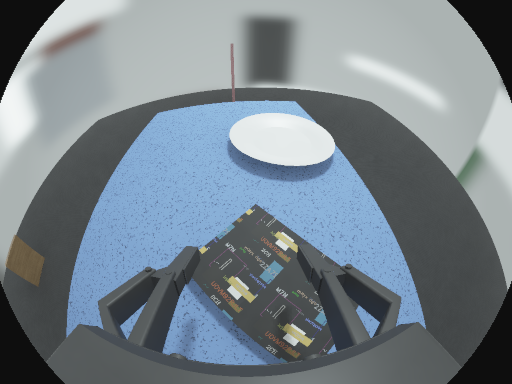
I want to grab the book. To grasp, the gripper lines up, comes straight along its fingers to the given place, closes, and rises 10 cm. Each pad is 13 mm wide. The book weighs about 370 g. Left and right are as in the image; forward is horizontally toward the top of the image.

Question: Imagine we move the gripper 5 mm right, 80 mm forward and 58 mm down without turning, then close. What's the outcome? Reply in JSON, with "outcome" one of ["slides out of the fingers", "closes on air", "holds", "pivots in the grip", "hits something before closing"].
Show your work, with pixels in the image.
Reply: Open fingertips: (224, 213) and (283, 212)
Their height above the table: 17 mm
Way in: clear.
The fingers overlap it by 12 mm from their tips.
They meet a corner or a slope.
That's too steep for friction to hold.
Answer: {"outcome": "slides out of the fingers"}
